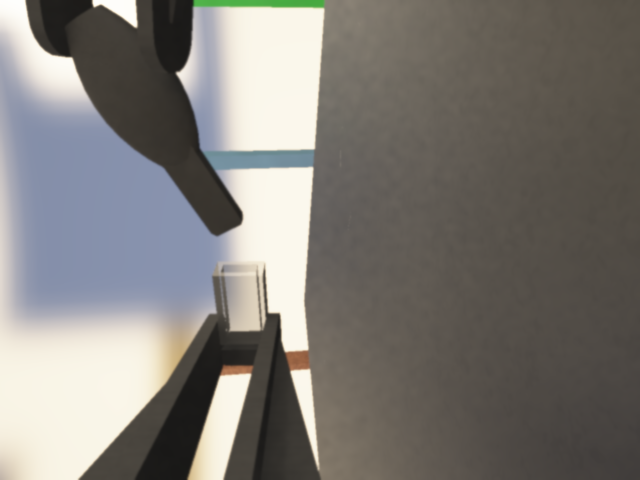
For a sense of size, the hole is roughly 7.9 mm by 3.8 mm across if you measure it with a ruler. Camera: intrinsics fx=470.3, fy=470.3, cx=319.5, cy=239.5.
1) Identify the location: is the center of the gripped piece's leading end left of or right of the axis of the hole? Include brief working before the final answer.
Tip at (230, 227), hole at (239, 268)
Gap along the axis ≈ 9.6 mm
Pushed straight in, it lands at (234, 266)
Its miss has a component of 4.7 px left
Scale that way ≈ 4.51 px/mm
Offset = 4.7 / 4.51 = 1.0 mm
Answer: left
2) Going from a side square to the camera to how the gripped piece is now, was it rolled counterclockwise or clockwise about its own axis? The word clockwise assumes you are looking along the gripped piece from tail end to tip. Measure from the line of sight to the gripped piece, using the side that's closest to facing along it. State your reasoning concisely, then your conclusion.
Across its tip, its midline runs from (218, 233) to (242, 221)
Square to the camera, that would run from (218, 235) to (242, 219)
So it's rolled about 23° clockwise
Answer: clockwise
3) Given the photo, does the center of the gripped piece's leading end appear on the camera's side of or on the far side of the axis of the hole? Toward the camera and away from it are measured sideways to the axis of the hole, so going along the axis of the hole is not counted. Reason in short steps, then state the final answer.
Tip at (230, 227), hole at (239, 268)
Gap along the axis ≈ 9.6 mm
Pushed straight in, it lands at (234, 266)
Its miss has a component of 1.9 px away from the camera
Scale that way ≈ 2.05 px/mm
Offset = 1.9 / 2.05 = 0.9 mm
Answer: far side
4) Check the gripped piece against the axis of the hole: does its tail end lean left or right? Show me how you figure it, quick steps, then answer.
Tip at (230, 227)
30 mm back along its center line: (144, 103)
If it were straight, that would be at (216, 83)
The difference has a component of 74.7 px left
At about 5.41 px/mm, that's 74.7 / 5.41 = 13.8 mm
Its tail end leans asin(13.8 / 30) = 27° that way, so its tip points right
Answer: left
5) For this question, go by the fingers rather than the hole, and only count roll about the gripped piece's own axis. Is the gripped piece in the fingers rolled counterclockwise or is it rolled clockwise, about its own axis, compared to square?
counterclockwise
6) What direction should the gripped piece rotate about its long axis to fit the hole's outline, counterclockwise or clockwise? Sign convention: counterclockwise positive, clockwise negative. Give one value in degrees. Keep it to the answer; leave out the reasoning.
2
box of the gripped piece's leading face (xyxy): [217, 219, 243, 236]
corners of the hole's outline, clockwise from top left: (223, 264), (257, 264), (255, 272), (220, 272)
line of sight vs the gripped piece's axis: 73°
